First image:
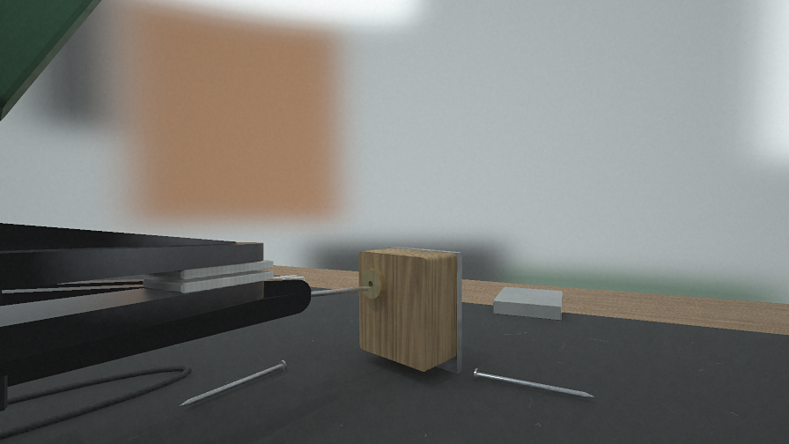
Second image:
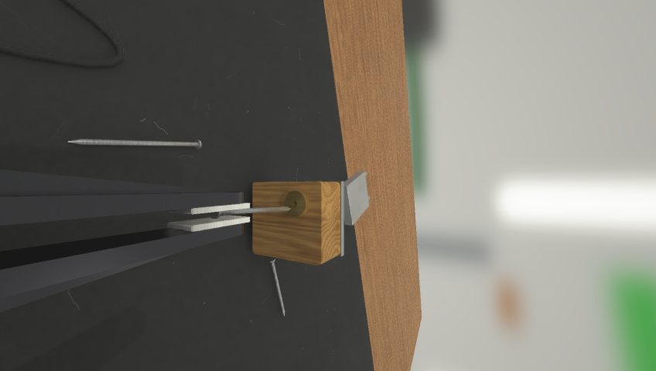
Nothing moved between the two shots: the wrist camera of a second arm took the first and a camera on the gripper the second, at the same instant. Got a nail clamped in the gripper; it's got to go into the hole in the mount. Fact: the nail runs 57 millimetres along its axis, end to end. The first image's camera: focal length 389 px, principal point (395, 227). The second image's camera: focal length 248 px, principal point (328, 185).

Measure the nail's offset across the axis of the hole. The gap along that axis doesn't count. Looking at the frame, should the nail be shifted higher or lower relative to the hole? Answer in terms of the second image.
Higher
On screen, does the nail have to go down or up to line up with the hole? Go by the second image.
Up
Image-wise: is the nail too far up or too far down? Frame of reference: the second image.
Too far down
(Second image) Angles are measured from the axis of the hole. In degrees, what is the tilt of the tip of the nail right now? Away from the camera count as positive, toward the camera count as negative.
+4.0°
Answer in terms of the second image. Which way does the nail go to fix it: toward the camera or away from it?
Toward the camera, 2.1 mm.
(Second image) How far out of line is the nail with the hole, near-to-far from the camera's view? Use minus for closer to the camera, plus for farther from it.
+2.1 mm
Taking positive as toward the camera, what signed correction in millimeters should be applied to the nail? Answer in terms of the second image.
+2.1 mm
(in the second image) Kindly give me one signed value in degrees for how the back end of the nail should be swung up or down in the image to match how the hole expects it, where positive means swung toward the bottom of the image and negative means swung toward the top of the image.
+2.8°
